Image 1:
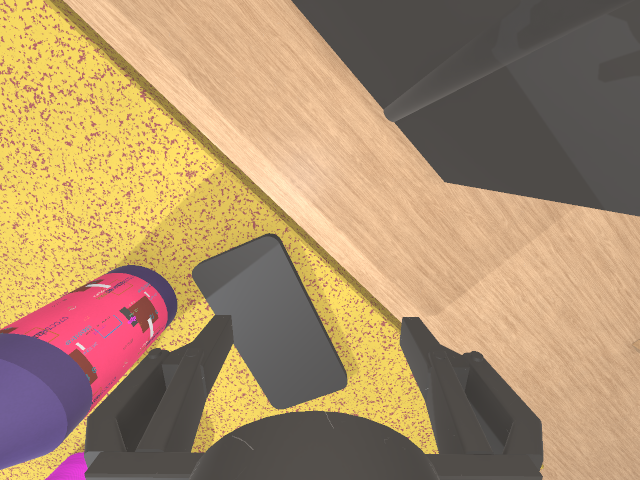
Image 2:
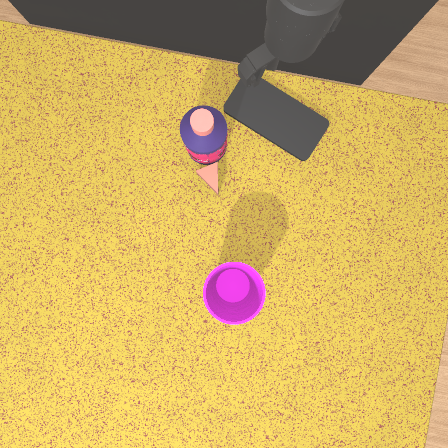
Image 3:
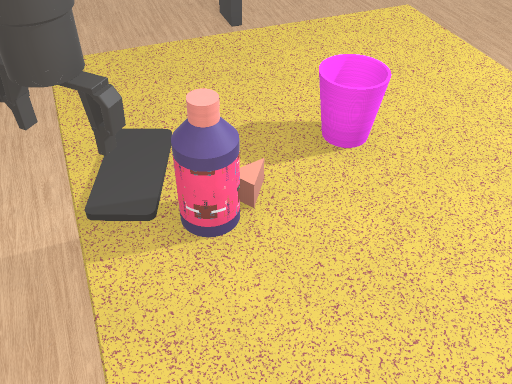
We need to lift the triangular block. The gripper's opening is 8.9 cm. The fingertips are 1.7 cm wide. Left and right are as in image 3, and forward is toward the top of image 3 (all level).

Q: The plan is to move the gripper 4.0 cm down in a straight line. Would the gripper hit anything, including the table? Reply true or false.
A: false
